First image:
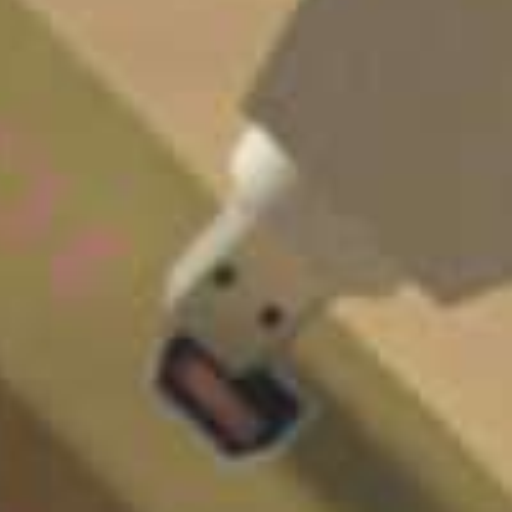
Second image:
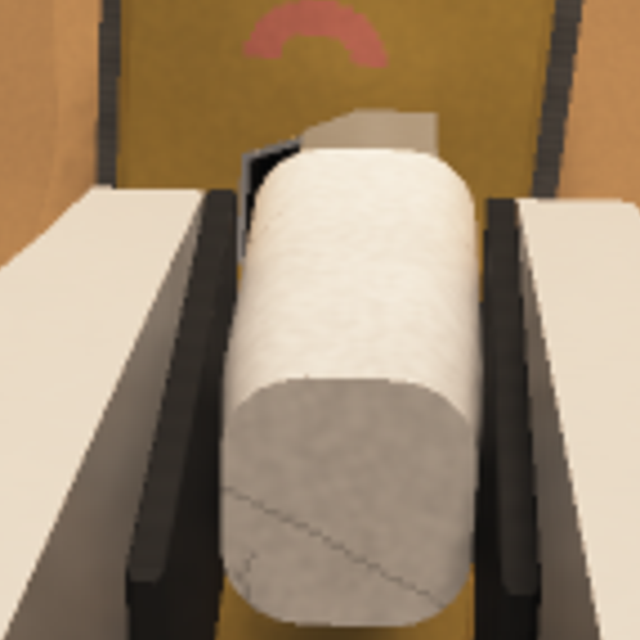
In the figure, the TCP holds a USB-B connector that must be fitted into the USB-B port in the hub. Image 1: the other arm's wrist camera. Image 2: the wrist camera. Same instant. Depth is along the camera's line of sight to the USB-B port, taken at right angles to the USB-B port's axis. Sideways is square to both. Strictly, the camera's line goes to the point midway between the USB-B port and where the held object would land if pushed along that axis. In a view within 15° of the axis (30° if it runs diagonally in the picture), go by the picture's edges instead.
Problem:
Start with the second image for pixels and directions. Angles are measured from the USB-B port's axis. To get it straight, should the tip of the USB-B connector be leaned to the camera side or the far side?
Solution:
Lean it 2° to the camera side.
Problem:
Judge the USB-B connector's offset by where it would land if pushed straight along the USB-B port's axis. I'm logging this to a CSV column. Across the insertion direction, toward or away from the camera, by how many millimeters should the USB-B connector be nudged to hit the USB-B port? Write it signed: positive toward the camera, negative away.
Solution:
-3
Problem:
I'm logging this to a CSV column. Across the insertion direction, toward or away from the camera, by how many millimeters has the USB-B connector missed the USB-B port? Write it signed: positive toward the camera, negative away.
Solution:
3
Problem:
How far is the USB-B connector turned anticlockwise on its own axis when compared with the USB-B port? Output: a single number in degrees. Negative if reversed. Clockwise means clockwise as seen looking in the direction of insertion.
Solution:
4
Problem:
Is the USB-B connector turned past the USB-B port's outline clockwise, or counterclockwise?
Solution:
counterclockwise
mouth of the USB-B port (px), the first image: (224,390)
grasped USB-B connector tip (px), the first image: (225,313)
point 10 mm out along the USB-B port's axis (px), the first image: (316,306)
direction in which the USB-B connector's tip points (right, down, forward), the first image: [-0.61, 0.48, 0.63]
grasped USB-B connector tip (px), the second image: (368,179)
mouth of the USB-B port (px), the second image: (315,215)
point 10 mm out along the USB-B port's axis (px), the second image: (306,289)
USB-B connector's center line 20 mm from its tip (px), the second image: (359,325)
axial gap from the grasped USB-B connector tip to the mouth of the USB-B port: 2 mm
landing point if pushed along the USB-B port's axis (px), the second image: (369,167)
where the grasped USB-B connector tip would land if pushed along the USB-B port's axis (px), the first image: (209,328)
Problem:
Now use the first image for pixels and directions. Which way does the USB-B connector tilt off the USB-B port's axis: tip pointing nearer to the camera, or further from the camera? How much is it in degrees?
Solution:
0 deg
